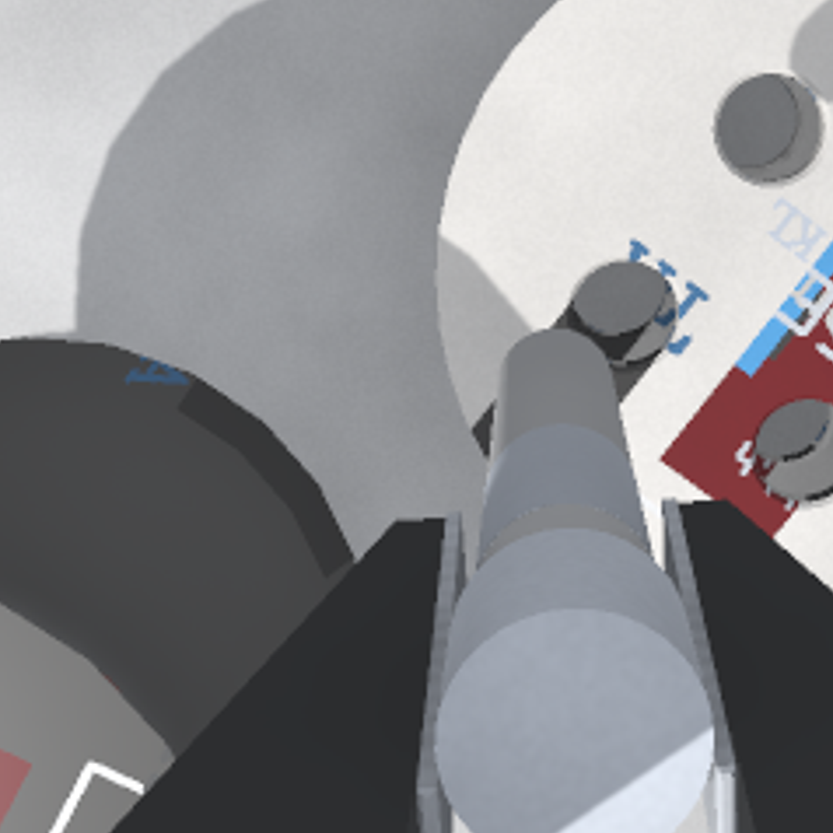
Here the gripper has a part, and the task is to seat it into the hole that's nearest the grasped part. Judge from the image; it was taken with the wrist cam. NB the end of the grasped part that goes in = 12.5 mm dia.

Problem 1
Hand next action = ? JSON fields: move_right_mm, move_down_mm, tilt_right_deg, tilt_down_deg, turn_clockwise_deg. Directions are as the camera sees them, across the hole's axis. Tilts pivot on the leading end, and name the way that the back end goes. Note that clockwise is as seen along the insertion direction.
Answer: {"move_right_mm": 10.5, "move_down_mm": 1.1, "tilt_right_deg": 0, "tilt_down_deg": 0, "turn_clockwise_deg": 0}
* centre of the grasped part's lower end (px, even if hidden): [555, 382]
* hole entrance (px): [626, 314]
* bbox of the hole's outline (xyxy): [572, 261, 679, 367]
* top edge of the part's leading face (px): [554, 331]
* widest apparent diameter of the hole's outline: 108 px
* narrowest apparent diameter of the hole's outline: 105 px
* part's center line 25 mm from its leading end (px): [558, 450]
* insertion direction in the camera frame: [-0.05, -0.12, 0.99]
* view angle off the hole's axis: 12 degrees
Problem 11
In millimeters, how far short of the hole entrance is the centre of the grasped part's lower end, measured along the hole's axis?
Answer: Can't tell exactly when looking along the axis: about 31 to 52 mm. A side view would help.
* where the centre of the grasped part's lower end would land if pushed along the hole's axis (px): [550, 307]
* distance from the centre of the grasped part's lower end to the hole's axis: 11 mm
